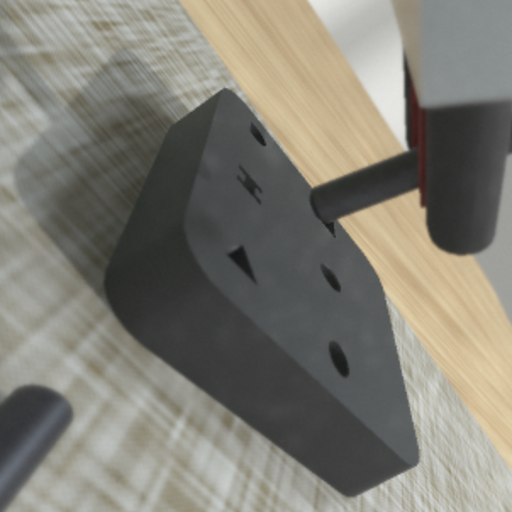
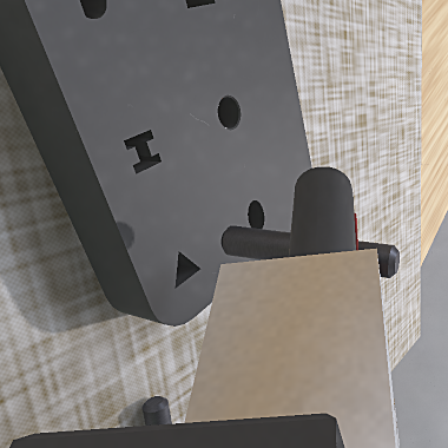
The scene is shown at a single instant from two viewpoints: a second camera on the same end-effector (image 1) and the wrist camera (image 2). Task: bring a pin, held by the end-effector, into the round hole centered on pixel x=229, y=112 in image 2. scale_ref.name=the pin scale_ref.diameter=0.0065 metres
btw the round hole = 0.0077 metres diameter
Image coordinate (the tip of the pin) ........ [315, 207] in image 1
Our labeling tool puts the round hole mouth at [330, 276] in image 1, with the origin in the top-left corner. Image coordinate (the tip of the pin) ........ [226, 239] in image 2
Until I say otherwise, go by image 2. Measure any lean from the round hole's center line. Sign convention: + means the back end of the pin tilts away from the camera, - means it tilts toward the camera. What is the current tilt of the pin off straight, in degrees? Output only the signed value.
+11
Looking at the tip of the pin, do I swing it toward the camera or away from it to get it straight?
Away
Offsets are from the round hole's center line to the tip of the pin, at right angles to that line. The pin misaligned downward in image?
Yes
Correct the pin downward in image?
No
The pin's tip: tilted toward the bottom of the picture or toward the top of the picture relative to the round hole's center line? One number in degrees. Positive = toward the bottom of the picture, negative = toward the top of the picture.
-1
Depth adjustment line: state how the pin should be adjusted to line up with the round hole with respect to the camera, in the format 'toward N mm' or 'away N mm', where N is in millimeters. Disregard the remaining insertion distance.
away 15 mm
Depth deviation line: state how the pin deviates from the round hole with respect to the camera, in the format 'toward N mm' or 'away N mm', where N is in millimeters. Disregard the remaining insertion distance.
toward 15 mm
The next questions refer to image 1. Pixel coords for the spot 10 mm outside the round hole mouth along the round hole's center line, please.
[366, 255]
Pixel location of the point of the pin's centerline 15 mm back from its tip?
[395, 176]
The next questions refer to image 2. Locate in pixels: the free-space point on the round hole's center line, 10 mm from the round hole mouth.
[261, 111]
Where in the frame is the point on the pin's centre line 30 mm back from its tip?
[359, 257]
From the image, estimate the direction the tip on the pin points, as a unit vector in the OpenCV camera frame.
[-0.94, -0.11, 0.32]
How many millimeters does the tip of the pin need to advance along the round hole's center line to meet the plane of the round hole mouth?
13 mm
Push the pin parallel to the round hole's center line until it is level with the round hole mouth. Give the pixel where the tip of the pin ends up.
[182, 233]
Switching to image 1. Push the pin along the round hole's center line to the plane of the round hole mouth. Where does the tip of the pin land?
[254, 246]
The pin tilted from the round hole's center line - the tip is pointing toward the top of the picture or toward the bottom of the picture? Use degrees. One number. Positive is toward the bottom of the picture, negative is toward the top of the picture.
-11
